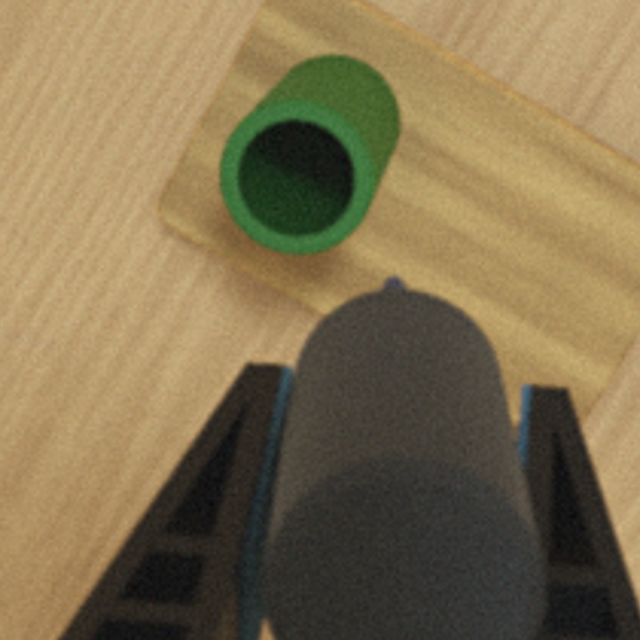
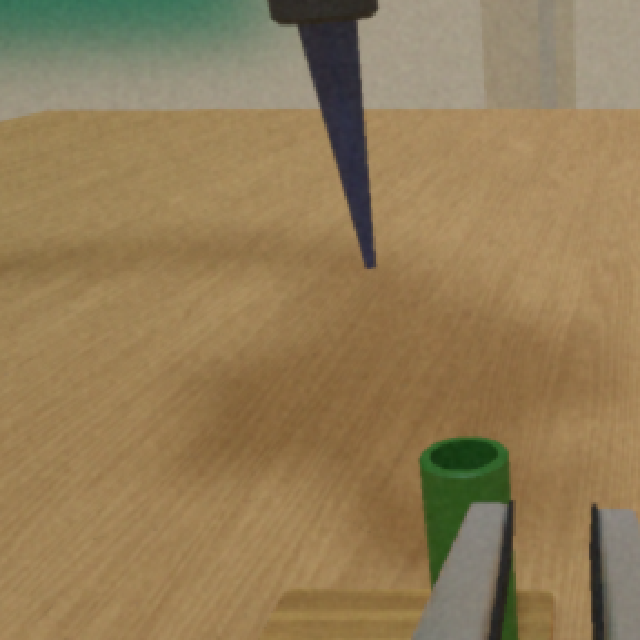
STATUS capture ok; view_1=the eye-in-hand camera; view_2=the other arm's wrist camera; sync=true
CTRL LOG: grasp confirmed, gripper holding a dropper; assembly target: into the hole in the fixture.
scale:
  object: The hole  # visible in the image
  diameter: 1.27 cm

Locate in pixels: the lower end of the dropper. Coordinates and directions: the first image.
(394, 285)
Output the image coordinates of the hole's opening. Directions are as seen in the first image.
(296, 178)
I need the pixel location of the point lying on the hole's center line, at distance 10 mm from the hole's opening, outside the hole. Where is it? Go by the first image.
(286, 193)
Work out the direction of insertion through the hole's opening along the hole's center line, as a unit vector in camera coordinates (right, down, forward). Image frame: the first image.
[0.00, -0.30, 0.95]
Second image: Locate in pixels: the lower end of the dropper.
(370, 266)
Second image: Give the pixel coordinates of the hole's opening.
(464, 454)
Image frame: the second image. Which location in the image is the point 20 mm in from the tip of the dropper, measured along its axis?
(349, 147)
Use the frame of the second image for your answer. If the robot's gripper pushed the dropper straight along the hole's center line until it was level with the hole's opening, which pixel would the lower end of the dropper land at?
(391, 462)
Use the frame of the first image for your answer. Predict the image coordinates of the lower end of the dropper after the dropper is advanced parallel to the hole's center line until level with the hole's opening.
(416, 215)
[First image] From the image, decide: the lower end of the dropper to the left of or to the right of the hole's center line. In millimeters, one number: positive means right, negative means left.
13
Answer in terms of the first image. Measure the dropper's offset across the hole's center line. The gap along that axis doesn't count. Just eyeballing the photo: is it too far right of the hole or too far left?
It's too far right.
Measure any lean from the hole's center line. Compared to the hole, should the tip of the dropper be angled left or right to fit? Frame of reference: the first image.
Right.
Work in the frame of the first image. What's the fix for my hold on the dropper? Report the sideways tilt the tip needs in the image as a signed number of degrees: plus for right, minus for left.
4.0°
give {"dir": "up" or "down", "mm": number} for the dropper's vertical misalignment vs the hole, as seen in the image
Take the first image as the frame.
{"dir": "down", "mm": 4}
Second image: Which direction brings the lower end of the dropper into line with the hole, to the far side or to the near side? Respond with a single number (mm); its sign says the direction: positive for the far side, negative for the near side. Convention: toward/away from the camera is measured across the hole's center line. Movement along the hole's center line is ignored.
0
